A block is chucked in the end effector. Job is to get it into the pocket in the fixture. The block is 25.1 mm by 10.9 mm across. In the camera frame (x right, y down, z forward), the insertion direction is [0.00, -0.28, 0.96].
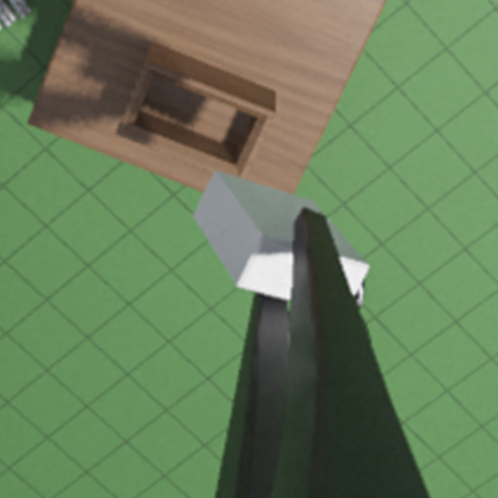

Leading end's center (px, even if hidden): (253, 206)
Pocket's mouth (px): (195, 124)
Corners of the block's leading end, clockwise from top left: (215, 172), (307, 201), (288, 239), (196, 212)
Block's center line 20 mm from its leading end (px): (288, 253)
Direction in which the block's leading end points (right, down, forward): [-0.37, -0.28, 0.89]
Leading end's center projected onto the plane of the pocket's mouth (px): (257, 122)
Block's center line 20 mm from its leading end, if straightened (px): (250, 255)

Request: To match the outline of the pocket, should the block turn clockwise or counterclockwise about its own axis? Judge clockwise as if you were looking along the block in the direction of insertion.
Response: Counterclockwise

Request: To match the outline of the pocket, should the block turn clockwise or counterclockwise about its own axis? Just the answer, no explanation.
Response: Counterclockwise

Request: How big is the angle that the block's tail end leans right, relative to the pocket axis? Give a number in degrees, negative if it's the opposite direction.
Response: 22

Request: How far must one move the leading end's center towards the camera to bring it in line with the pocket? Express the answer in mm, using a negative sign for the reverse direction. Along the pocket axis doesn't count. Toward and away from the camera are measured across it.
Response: -2.7

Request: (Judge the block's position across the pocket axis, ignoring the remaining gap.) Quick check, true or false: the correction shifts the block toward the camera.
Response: False
